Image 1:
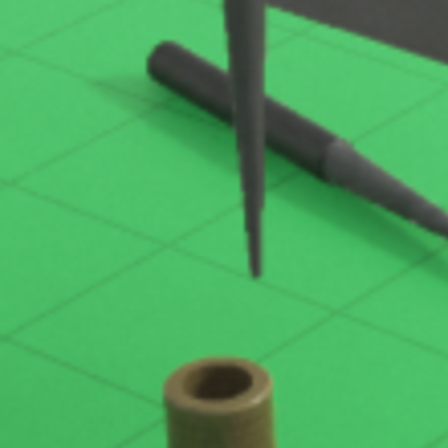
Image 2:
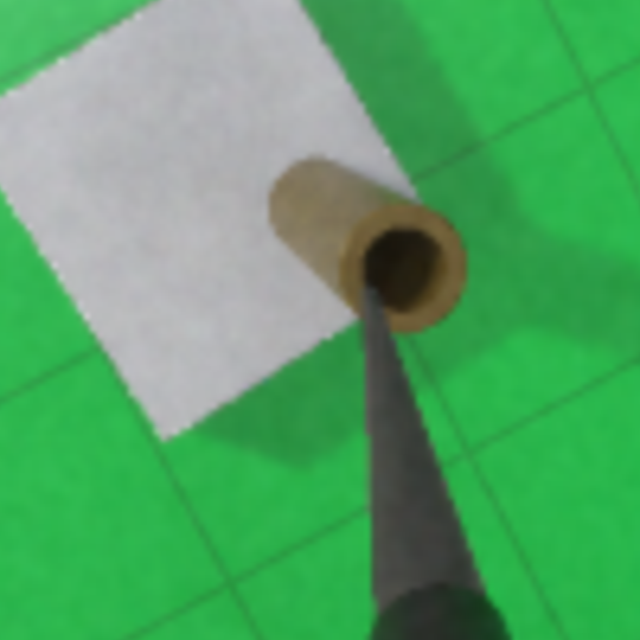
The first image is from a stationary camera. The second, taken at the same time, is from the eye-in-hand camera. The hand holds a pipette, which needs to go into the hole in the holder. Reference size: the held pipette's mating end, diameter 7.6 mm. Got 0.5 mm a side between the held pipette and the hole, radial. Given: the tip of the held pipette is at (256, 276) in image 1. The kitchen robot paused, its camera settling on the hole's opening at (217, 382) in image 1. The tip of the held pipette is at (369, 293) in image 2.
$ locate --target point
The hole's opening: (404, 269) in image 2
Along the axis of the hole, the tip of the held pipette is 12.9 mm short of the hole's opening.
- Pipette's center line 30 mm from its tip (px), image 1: (245, 27)

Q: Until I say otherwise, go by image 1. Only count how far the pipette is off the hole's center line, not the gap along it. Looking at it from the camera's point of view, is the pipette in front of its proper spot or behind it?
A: behind

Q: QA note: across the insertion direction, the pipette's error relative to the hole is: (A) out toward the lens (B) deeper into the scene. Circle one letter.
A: B

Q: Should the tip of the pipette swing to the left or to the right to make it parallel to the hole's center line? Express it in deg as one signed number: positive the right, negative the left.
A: 1.2

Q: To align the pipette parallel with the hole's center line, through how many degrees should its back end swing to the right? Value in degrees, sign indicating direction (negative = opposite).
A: -1.2
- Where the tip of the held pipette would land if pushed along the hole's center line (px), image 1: (262, 370)

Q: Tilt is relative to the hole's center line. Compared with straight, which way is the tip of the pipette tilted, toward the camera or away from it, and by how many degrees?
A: Toward the camera, 14.3°

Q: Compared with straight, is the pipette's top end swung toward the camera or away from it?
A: The top end is swung away from the camera.
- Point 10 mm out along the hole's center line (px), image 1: (211, 309)
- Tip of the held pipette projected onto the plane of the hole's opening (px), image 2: (345, 273)
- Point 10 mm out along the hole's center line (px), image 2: (425, 284)

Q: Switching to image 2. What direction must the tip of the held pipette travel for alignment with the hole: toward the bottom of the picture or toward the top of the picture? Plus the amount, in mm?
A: Up, 0.2 mm
